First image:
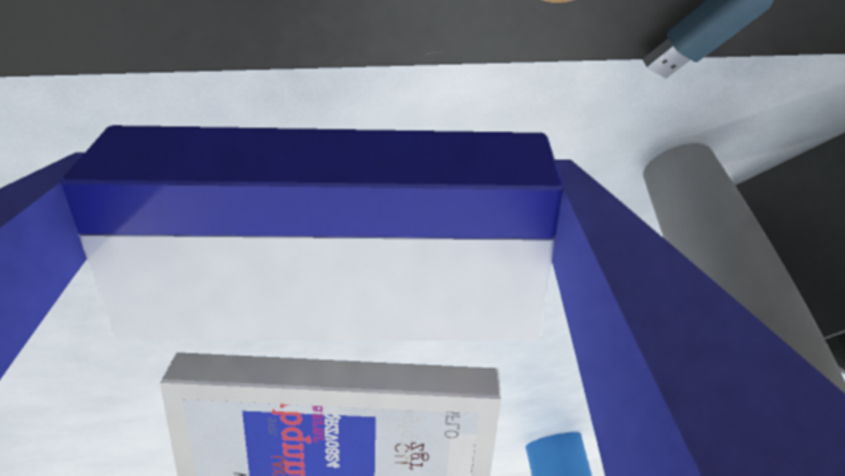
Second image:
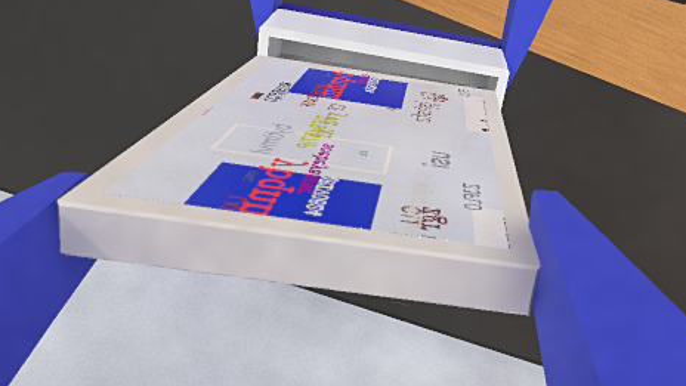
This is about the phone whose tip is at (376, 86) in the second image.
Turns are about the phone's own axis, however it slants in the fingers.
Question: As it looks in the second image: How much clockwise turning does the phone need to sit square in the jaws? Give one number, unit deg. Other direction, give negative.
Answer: -5.9
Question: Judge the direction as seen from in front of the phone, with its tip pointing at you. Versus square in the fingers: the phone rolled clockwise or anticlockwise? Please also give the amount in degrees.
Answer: Anticlockwise, 5.9 degrees
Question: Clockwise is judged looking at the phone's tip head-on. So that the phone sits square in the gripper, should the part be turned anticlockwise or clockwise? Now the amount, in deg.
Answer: Clockwise, 5.9 degrees
